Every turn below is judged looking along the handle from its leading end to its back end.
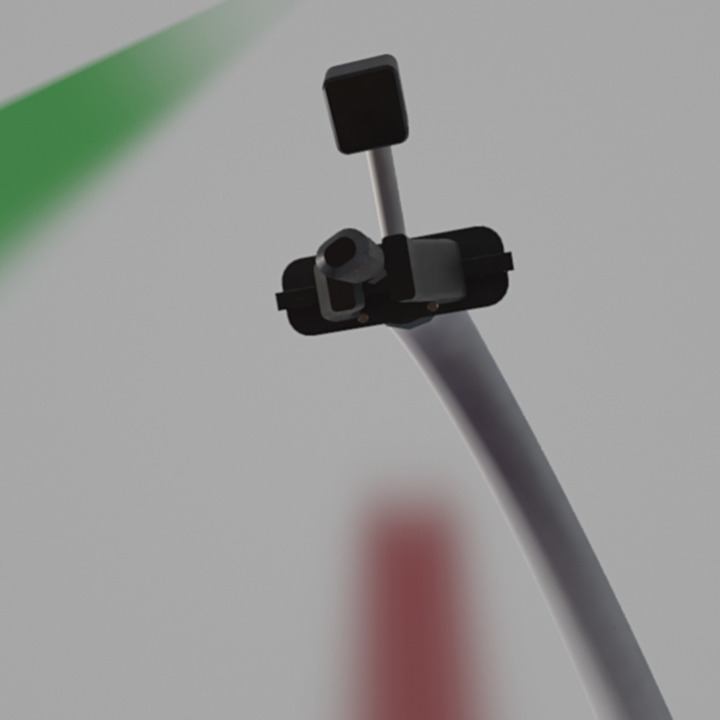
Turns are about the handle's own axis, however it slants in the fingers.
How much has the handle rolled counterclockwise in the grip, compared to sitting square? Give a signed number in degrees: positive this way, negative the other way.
26
